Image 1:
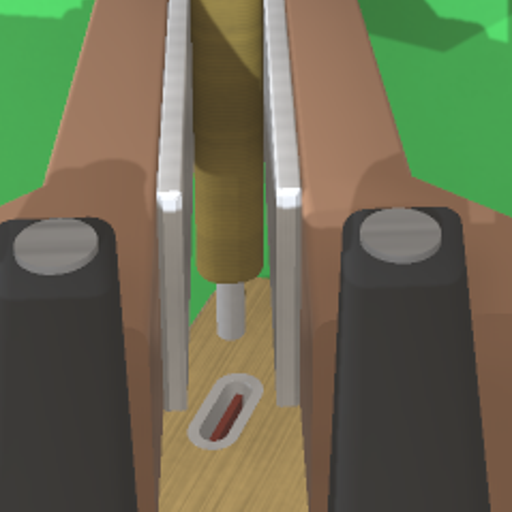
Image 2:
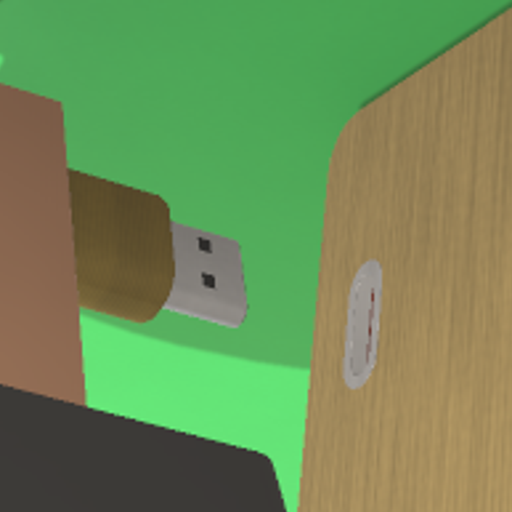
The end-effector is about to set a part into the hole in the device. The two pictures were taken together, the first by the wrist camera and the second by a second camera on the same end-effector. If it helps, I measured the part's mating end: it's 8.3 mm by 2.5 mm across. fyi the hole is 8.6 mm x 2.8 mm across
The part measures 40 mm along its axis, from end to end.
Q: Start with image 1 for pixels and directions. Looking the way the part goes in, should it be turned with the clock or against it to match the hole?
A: With it
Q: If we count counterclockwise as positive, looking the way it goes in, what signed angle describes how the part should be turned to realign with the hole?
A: -23°
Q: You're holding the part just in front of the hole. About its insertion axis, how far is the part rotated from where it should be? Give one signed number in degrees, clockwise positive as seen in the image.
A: -23°
